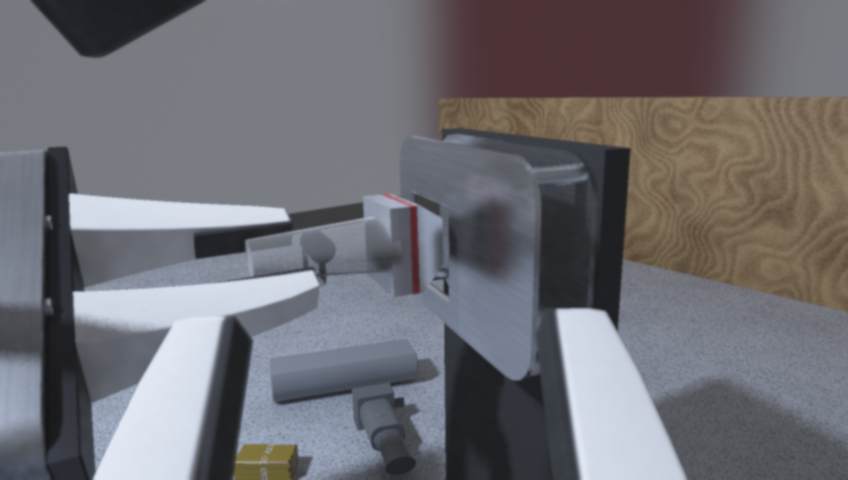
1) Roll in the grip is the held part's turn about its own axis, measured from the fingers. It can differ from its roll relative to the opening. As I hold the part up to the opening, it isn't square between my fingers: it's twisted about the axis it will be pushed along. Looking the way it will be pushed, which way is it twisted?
Counterclockwise
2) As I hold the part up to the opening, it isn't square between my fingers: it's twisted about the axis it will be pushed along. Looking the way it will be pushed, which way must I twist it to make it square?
Clockwise
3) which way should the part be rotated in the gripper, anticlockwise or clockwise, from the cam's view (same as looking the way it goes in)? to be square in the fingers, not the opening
clockwise
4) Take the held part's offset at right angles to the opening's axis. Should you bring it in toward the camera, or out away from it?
Out away from it
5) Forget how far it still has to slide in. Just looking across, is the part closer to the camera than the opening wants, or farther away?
closer
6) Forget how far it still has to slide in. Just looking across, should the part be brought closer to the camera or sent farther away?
farther away
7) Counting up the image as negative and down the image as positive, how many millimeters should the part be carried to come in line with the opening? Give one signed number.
+2 mm
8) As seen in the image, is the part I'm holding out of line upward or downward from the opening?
upward
